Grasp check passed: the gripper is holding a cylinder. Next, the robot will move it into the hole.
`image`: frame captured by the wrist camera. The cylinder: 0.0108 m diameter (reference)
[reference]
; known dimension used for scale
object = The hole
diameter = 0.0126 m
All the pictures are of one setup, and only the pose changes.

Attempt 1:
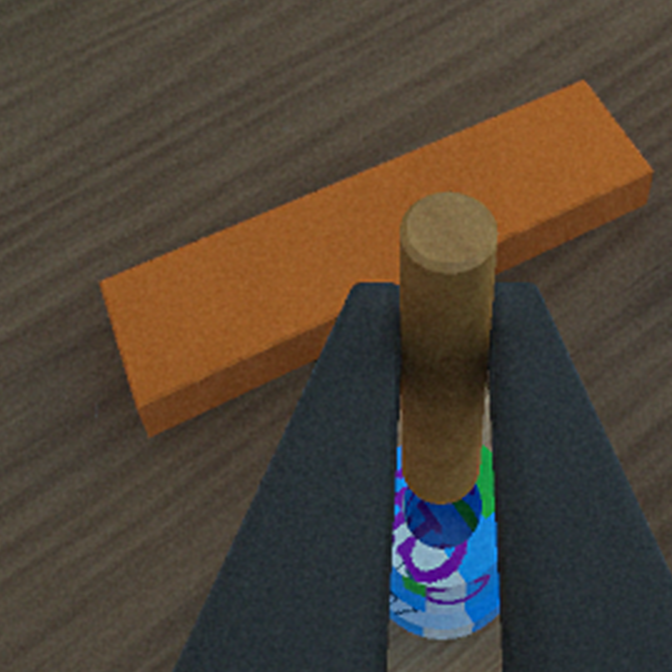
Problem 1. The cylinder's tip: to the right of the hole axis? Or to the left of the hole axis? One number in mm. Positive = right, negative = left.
-0.2

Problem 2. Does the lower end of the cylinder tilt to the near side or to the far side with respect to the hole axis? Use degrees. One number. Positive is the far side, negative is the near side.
-5.3

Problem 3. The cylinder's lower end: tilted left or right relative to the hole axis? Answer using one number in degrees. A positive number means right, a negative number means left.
-1.1

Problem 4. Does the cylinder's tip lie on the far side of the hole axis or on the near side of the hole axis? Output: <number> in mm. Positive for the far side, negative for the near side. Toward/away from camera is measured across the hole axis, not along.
-4.8
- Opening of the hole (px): (442, 505)

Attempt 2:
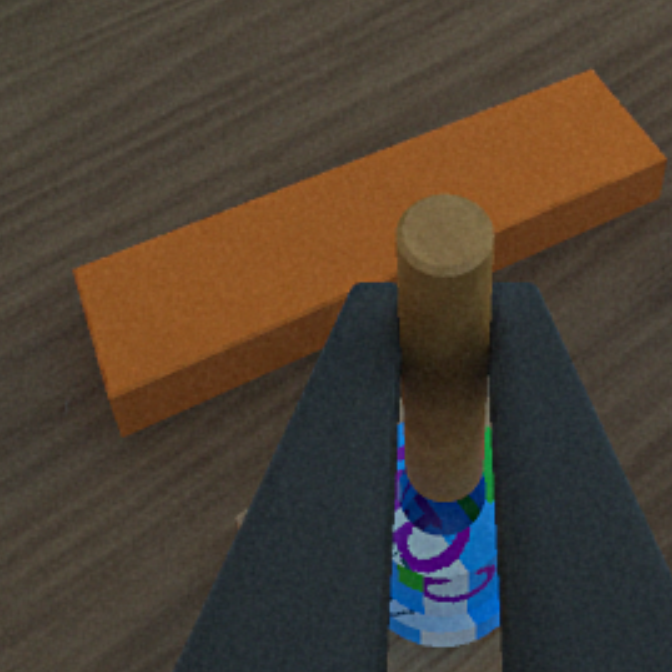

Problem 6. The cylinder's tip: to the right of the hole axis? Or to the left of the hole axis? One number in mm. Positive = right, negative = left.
0.3

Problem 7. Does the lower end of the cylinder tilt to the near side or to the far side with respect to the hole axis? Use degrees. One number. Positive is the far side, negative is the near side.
0.1

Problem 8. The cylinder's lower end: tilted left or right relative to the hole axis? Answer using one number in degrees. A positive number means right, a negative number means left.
0.0

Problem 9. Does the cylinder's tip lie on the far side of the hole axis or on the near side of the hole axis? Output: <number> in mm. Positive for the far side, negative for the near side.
0.0
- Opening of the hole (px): (442, 489)
